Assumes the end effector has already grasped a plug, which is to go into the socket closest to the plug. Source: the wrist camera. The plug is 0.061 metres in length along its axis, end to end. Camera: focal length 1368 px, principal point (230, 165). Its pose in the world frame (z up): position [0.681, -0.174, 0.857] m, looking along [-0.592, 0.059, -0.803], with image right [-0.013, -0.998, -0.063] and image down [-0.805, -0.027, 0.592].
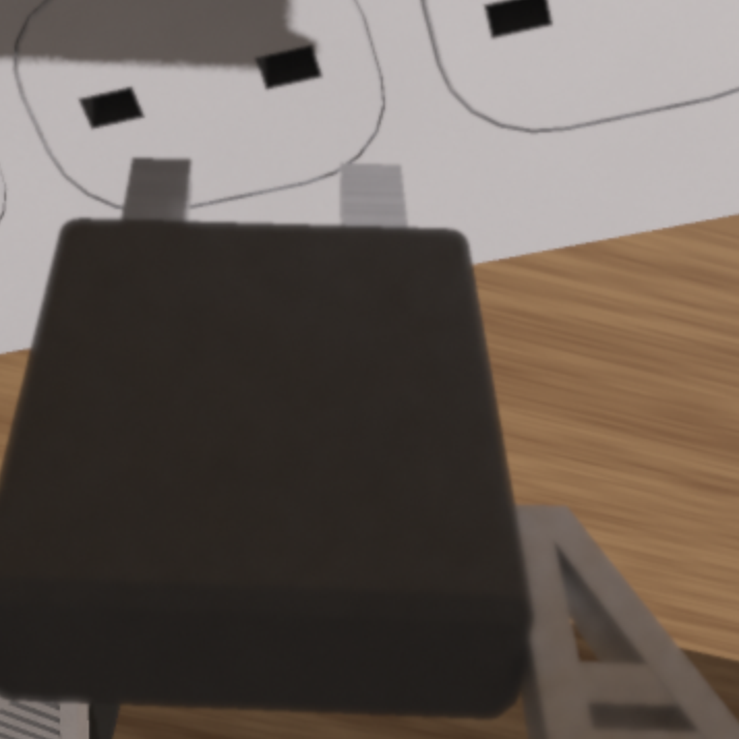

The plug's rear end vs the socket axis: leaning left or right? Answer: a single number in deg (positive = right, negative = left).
1
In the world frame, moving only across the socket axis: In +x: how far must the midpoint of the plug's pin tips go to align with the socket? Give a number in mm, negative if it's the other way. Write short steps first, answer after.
Move right ≈ -8.5 mm, along [-0.10, -0.99, 0.00]
Move away from the camera ≈ 1.8 mm, along [-0.99, 0.10, 0.00]
x: -8.5 × -0.1 + 1.8 × -0.99 = -0.9 mm
So: -0.9
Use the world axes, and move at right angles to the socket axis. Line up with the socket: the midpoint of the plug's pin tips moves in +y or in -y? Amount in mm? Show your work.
Move right ≈ -8.5 mm, along [-0.10, -0.99, 0.00]
Move away from the camera ≈ 1.8 mm, along [-0.99, 0.10, 0.00]
y: -8.5 × -0.99 + 1.8 × 0.1 = 8.6 mm
So: +y, 8.6 mm
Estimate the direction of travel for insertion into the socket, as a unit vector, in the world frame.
[0.00, 0.00, -1.00]
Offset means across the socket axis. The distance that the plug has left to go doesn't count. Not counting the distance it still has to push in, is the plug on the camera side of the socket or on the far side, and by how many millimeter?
On the camera side, 1.8 mm.
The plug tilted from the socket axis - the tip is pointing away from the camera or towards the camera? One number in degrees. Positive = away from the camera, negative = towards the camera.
3
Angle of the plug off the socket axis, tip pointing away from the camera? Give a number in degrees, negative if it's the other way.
3
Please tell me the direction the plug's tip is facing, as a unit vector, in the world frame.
[-0.05, 0.02, -1.00]
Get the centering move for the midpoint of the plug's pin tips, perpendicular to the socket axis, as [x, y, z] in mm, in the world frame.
[-0.9, 8.6, 0.0]
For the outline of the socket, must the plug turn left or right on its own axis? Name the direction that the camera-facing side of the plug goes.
Left
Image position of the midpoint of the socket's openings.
(198, 88)
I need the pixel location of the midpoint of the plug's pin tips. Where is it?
(265, 174)
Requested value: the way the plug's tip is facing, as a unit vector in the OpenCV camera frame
[0.04, -0.55, 0.83]
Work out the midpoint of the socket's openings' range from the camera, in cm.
16.1 cm
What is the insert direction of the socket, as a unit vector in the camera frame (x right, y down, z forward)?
[0.06, -0.59, 0.80]
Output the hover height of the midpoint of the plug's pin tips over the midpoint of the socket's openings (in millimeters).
17.7 mm
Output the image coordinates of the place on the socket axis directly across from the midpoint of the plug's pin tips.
(185, 178)
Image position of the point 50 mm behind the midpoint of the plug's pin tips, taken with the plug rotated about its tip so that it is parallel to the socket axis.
(238, 561)
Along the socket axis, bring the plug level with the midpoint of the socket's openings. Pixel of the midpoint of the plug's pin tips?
(272, 83)
